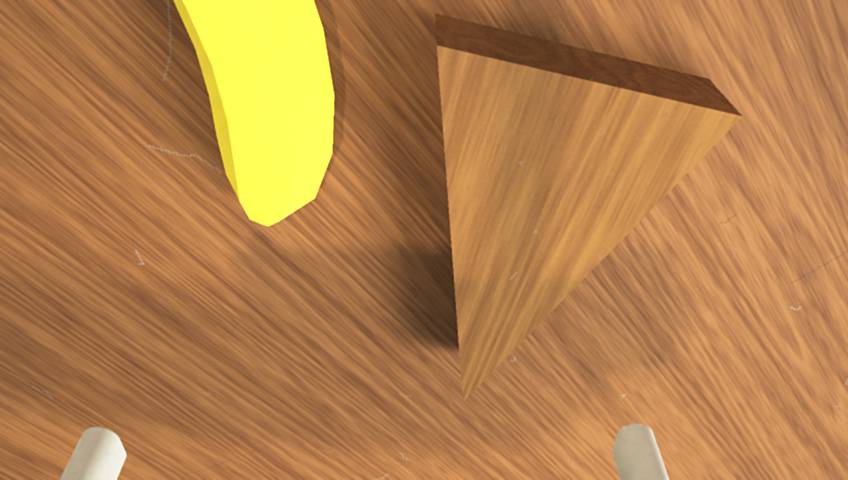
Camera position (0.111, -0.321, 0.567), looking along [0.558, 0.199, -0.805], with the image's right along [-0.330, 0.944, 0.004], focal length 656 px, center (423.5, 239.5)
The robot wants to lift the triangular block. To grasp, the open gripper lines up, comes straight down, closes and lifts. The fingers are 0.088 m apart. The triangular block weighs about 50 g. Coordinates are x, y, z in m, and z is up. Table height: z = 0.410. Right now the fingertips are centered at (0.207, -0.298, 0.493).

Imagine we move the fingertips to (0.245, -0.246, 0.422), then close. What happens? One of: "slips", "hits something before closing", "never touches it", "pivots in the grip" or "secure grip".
secure grip

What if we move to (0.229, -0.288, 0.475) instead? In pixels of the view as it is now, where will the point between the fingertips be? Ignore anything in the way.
(385, 437)

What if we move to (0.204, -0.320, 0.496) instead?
(245, 413)

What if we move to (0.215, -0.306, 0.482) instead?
(320, 408)

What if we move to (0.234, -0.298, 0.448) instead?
(350, 354)

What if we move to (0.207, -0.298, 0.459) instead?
(378, 311)

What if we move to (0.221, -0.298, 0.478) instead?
(355, 415)
